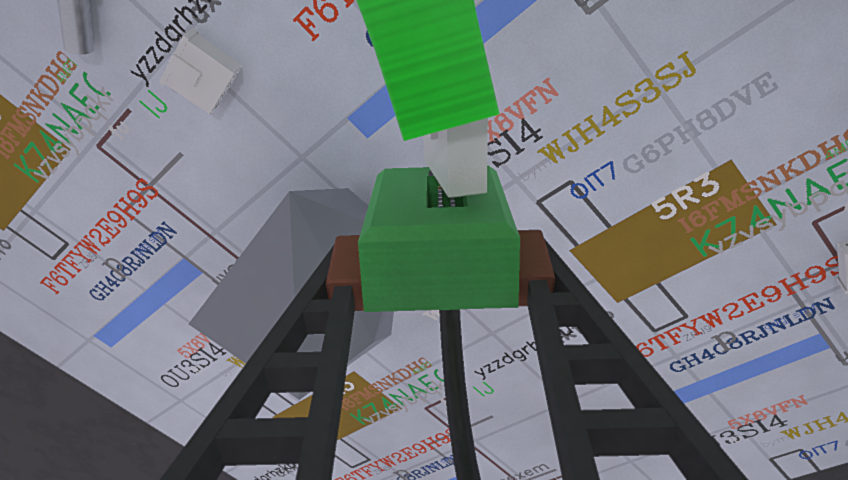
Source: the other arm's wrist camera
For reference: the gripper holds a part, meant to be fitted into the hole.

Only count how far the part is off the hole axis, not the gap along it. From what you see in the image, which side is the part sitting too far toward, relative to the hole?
The right
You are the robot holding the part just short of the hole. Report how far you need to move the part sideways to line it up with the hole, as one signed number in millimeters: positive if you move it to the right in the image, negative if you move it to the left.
-1.6 mm
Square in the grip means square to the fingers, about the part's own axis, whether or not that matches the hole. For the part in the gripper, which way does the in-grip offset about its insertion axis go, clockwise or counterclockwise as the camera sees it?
counterclockwise
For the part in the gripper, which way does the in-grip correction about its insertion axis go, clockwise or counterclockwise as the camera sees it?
clockwise
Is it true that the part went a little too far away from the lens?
No
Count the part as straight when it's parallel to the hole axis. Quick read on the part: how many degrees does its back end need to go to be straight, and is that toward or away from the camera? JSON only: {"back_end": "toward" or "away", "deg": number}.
{"back_end": "away", "deg": 5}
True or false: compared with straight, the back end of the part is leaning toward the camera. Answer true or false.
true
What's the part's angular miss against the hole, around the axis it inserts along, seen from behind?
13 degrees counterclockwise
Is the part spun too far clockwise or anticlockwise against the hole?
anticlockwise
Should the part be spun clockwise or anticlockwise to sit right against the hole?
clockwise
